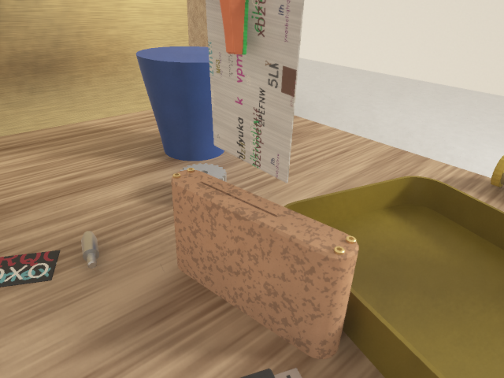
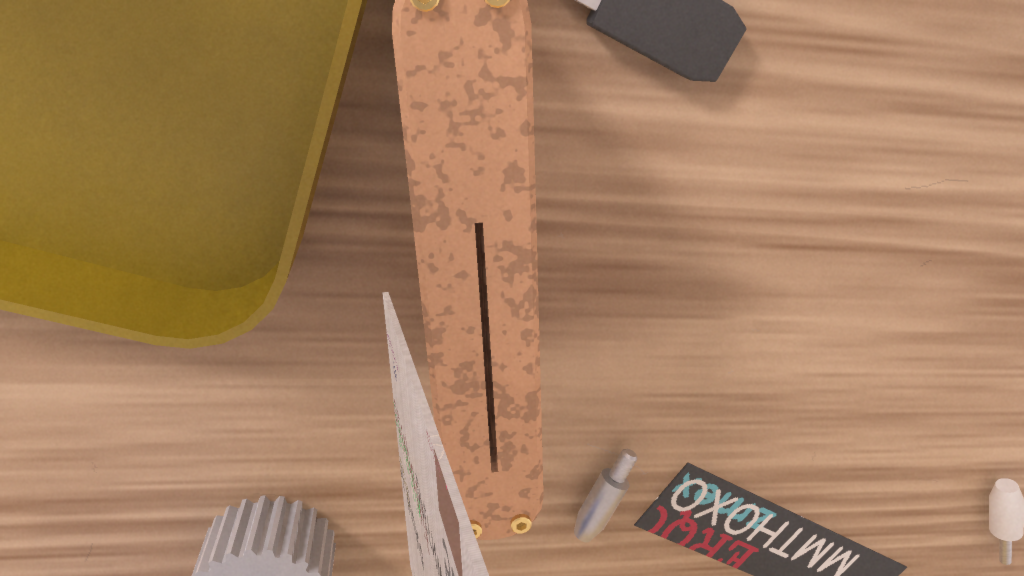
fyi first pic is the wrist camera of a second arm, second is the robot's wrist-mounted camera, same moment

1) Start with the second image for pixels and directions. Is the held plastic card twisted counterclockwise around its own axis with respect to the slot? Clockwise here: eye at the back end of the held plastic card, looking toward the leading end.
no
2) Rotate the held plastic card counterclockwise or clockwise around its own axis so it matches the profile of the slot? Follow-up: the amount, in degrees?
counterclockwise, 2°
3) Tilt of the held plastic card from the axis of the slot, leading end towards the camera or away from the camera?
away
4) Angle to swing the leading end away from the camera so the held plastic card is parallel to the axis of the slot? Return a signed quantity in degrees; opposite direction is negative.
-6
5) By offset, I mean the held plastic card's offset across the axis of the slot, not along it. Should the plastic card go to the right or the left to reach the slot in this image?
The right
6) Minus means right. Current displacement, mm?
16.8 mm
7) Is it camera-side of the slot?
No.
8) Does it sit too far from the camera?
Yes.
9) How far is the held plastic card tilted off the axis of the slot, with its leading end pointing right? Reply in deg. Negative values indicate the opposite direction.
-9
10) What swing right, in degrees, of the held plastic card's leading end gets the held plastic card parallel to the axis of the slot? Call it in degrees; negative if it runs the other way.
9
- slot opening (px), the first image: (235, 197)
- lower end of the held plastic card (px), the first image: (248, 162)
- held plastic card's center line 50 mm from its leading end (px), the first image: (249, 73)
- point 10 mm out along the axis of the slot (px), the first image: (236, 180)
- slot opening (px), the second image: (487, 358)
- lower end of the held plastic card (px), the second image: (399, 438)
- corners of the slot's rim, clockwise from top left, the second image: (474, 228), (483, 227), (498, 468), (491, 469)
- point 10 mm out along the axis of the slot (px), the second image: (493, 388)
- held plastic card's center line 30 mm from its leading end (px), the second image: (428, 552)
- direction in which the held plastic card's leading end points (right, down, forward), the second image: [-0.28, -0.32, 0.91]
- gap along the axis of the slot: 12.7 mm
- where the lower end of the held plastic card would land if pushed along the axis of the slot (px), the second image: (400, 396)
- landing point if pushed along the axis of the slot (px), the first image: (247, 183)
